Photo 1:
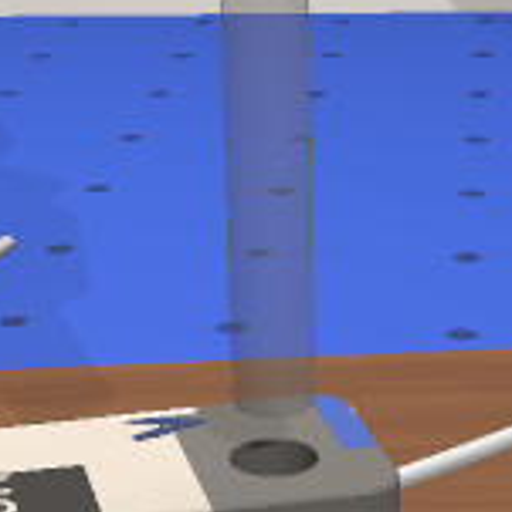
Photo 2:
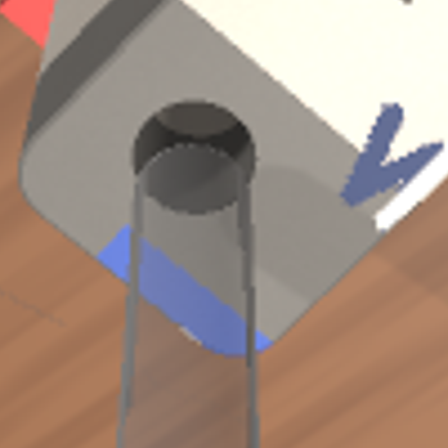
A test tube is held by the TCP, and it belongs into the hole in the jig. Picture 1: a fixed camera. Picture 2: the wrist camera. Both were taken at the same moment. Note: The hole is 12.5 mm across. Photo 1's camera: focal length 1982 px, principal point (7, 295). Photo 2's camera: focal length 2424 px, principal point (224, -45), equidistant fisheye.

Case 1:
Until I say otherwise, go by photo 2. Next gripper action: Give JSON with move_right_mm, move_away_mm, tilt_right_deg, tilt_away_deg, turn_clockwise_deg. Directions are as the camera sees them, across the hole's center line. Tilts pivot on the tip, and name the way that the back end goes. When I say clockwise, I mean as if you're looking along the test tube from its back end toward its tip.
{"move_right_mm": 0.0, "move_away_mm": -0.2, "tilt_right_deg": -1, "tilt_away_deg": -1, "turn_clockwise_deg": 0}
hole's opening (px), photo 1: (273, 457)
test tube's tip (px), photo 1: (273, 404)
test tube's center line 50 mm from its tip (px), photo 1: (265, 51)
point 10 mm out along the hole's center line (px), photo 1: (272, 392)
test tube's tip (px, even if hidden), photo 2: (192, 193)
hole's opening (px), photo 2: (194, 158)
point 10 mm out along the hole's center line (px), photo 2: (191, 199)
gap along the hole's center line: 8 mm
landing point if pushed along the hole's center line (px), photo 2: (194, 160)
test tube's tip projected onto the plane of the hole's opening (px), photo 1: (274, 456)
